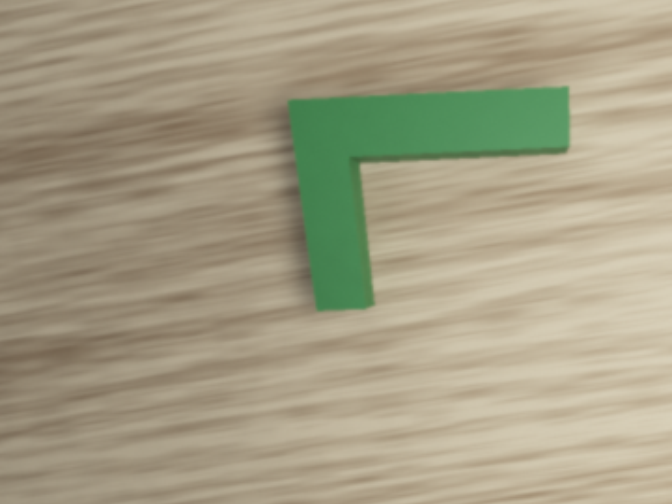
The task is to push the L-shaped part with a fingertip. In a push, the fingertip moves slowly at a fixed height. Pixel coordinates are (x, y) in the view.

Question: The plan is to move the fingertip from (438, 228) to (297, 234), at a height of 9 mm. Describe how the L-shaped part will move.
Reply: It slides, and turns clockwise by about 15° (seen from above).
